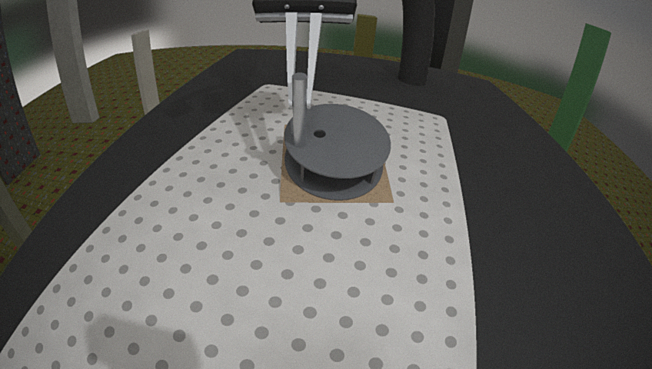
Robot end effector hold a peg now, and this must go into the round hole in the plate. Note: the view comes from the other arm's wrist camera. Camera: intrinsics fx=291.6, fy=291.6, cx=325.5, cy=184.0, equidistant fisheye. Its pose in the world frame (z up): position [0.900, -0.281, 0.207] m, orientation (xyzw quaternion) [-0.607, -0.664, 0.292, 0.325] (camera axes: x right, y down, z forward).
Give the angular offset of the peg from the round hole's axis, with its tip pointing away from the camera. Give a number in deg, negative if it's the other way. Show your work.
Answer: If it were straight, the peg would be seen about 46° from end-on
It's seen about 46° from end-on
Its back end leans 46 - 46 = 0°
So: 0
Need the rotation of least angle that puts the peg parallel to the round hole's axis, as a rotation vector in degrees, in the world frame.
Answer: [-2, 0, 1]
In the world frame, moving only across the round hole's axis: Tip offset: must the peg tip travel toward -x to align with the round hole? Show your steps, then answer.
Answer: Move to the right ≈ 20.1 mm, along [-0.06, 1.00, -0.02]
Move further from the camera ≈ 17.8 mm, along [-0.97, -0.06, 0.23]
x: 20.1 × -0.06 + 17.8 × -0.97 = -18.5 mm
So: Yes
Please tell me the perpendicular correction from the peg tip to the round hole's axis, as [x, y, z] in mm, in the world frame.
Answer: [-18.5, 19.0, 3.8]
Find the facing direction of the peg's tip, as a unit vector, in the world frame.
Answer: [-0.24, 0.01, -0.97]
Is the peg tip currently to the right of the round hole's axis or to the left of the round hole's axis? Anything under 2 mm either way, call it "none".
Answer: Left
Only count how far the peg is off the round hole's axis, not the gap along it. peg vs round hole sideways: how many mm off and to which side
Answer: 20.1 mm, left
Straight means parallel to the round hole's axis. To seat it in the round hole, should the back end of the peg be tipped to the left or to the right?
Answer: right
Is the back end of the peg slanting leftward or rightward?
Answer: It slants leftward.
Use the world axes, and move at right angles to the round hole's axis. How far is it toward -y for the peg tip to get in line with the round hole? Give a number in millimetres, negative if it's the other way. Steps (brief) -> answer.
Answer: Move to the right ≈ 20.1 mm, along [-0.06, 1.00, -0.02]
Move further from the camera ≈ 17.8 mm, along [-0.97, -0.06, 0.23]
y: 20.1 × 1.0 + 17.8 × -0.06 = 19.0 mm
So: -19.0
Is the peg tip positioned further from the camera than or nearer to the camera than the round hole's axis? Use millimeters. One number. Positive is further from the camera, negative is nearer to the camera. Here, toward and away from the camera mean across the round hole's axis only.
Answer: -17.8
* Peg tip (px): (300, 143)
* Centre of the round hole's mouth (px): (319, 133)
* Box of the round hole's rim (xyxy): [313, 129, 325, 137]
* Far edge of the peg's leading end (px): (300, 138)
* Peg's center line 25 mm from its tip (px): (299, 125)
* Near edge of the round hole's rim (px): (319, 137)
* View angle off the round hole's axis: 48 degrees
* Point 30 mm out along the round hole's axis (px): (321, 112)
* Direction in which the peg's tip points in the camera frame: [-0.05, 0.62, 0.79]
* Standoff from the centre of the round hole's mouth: 0.4 mm
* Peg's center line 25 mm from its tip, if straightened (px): (301, 125)
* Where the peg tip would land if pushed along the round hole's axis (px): (300, 143)
